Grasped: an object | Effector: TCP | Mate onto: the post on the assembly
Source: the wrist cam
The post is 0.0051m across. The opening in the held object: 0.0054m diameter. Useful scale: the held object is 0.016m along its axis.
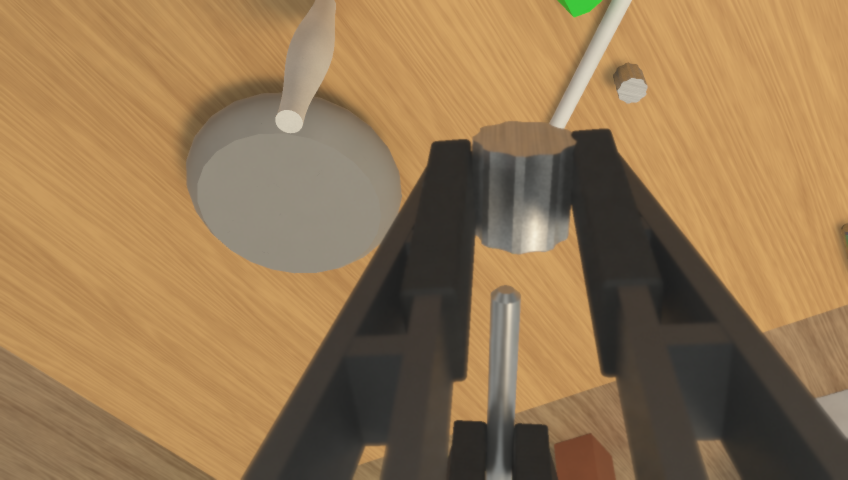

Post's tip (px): [506, 289]
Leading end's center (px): [519, 231]
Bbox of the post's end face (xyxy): [497, 285, 514, 294]
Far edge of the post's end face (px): [506, 285]
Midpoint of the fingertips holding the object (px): [521, 172]
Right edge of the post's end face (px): [514, 290]
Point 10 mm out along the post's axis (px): [508, 236]
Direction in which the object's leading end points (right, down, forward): [0.02, 0.88, 0.47]
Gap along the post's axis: 11.6 mm
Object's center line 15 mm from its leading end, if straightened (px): [523, 141]
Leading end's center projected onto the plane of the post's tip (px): [516, 294]

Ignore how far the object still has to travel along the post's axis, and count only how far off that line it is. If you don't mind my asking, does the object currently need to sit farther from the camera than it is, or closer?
farther

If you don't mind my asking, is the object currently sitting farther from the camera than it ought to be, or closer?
closer

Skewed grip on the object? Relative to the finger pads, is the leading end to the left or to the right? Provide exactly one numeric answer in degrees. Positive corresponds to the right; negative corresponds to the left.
-5
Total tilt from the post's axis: 0°
